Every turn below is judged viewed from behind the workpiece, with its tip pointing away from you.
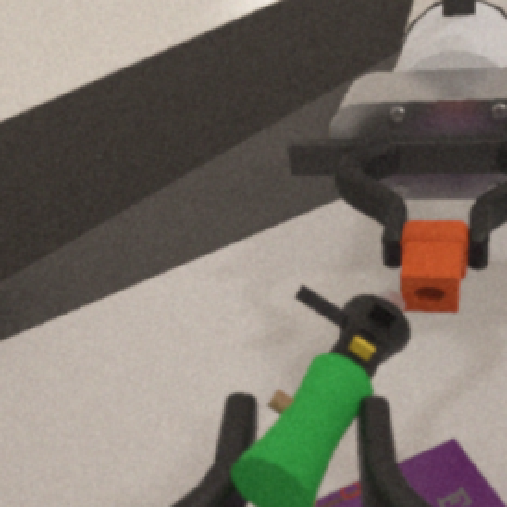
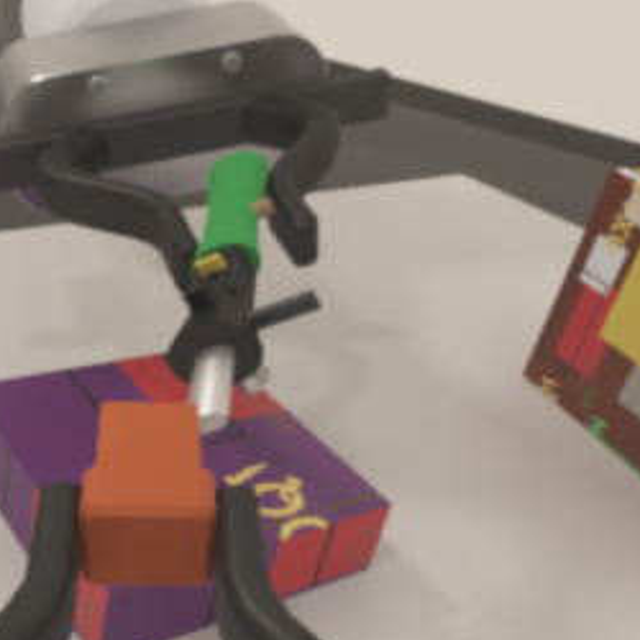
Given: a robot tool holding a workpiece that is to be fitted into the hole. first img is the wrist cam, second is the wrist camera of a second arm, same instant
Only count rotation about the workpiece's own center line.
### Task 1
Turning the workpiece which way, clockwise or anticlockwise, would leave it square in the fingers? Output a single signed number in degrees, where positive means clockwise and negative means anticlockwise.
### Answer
-25

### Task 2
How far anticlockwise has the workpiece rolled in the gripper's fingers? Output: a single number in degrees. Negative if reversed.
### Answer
-25
